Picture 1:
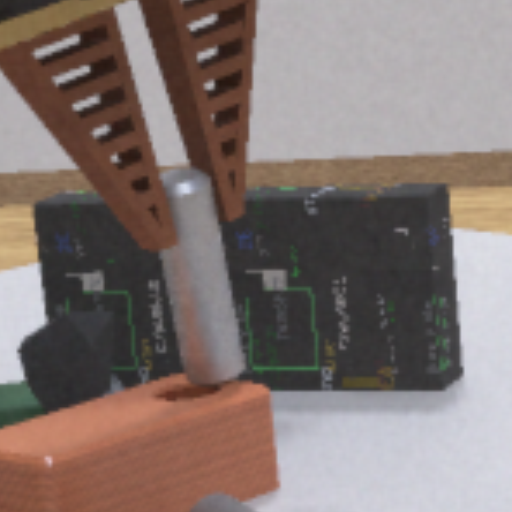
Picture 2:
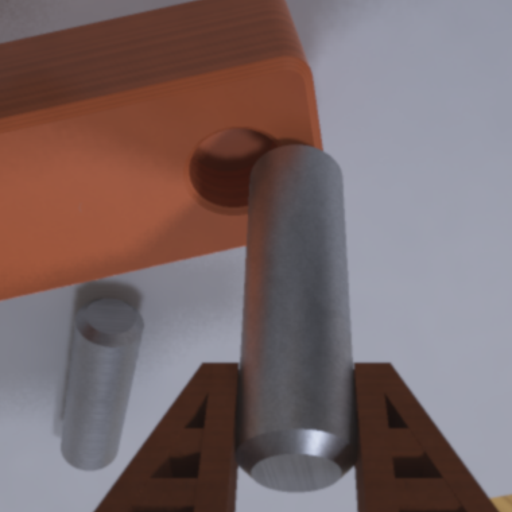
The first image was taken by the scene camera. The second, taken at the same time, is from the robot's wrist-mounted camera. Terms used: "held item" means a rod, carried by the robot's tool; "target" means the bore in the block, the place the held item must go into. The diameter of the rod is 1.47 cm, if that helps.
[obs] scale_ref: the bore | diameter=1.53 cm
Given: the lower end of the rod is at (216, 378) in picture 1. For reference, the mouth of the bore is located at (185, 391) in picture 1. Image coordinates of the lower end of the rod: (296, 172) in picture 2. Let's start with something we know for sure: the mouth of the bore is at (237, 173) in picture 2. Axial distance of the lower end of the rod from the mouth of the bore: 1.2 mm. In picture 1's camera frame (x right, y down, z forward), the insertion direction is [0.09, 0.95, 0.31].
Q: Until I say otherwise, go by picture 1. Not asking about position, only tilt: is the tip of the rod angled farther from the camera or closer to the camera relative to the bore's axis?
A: Farther
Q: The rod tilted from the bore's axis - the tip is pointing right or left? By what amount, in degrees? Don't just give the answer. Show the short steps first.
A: Tip at (216, 378)
50 mm back along its center line: (178, 183)
If it were straight, that would be at (194, 171)
The difference has a component of 16.6 px left
At about 4.29 px/mm, that's 16.6 / 4.29 = 3.9 mm
Its back end leans asin(3.9 / 50) = 4° that way, so its tip points right
Answer: 4° right
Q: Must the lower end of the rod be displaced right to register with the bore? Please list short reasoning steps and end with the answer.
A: Tip at (216, 378), bore at (185, 391)
Gap along the axis ≈ 1.2 mm
Pushed straight in, it lands at (216, 383)
Its miss has a component of 32.2 px right
Scale that way ≈ 4.18 px/mm
Offset = 32.2 / 4.18 = 7.7 mm
Answer: No
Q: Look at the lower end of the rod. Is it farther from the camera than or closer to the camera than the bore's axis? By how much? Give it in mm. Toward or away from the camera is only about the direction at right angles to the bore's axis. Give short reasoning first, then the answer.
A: Picture 1: tip at (216, 378), bore at (185, 391)
Picture 2: tip at (296, 172), bore at (237, 173)
Let g be the gap along the axis, d the offset away from picture 1's camera, and s the offset to the right in picture 1
s ≈ 7.7 mm
In picture 1 it looks 2.3 mm out along the axis: 0.97 g + 0.23 d = 2.3
In picture 2 it looks 1.5 mm out along the axis: 0.59 g - 0.62 d + 0.52 s = 1.5
Solving: g = 1.2 mm, d = 5.1 mm
Answer: 5.1 mm farther
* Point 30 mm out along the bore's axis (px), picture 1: (171, 267)
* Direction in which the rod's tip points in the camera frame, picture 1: [0.15, 0.86, 0.48]
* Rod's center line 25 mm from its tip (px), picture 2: (296, 295)
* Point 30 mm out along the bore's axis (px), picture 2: (263, 308)
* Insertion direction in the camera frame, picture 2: [-0.17, -0.72, 0.68]
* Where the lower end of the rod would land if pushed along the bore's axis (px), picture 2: (295, 167)
